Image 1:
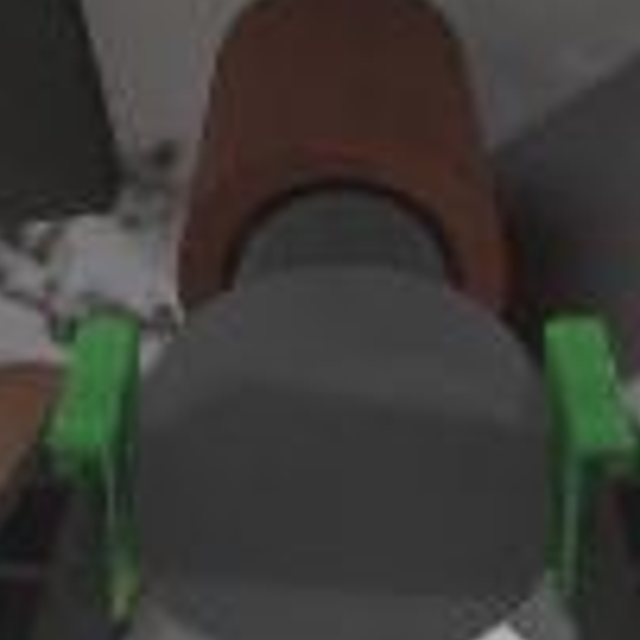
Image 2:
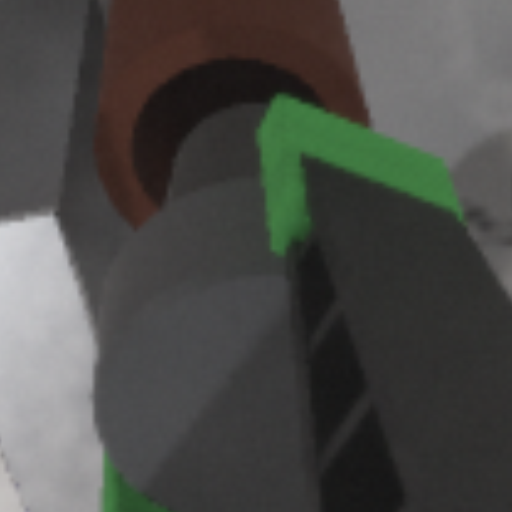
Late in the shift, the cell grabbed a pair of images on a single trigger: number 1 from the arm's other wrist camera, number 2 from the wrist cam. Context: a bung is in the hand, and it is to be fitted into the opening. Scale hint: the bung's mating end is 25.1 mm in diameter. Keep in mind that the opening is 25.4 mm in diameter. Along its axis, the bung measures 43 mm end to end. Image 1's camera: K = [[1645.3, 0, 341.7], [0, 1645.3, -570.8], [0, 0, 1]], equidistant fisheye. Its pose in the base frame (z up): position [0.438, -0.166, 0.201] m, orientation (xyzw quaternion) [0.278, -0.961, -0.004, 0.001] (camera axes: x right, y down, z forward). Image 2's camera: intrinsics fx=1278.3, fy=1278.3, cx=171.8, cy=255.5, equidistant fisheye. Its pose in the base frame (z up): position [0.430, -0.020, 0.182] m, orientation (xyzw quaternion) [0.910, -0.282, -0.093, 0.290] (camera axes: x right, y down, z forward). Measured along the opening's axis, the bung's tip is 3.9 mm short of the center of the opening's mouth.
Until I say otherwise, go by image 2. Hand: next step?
Shift the bung 3 mm to the left and 2 mm toward the viewer. Then guide it straight in.
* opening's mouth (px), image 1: (340, 283)
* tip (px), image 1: (342, 277)
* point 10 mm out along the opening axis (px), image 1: (340, 331)
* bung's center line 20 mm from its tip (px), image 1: (342, 383)
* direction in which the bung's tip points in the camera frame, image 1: [0.00, -0.01, 1.00]
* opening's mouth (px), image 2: (233, 149)
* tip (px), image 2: (256, 175)
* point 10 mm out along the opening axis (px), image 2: (236, 193)
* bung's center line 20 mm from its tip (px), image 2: (265, 273)
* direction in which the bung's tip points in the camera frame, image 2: [0.01, -0.58, 0.81]
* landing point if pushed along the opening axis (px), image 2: (254, 159)
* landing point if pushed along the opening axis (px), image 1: (342, 259)
